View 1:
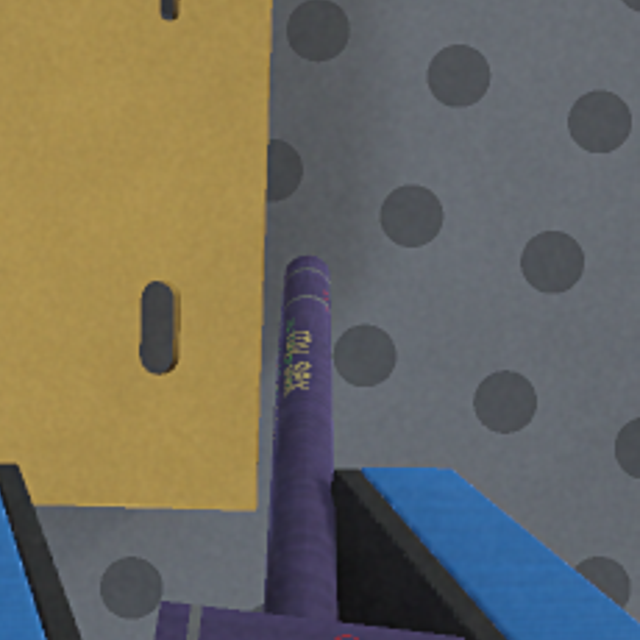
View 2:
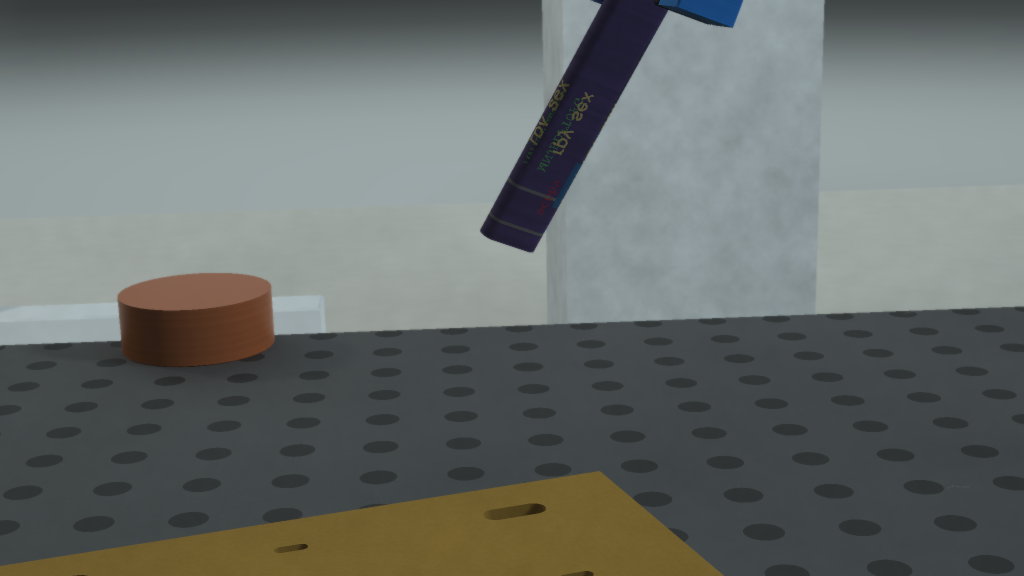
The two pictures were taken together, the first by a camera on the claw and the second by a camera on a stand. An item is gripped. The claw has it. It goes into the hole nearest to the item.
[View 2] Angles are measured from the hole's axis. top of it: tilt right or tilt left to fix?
left

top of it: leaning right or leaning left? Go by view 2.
right

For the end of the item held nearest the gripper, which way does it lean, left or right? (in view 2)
right

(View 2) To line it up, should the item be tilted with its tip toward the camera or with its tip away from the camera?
Tilt it 9° with its tip toward the camera.
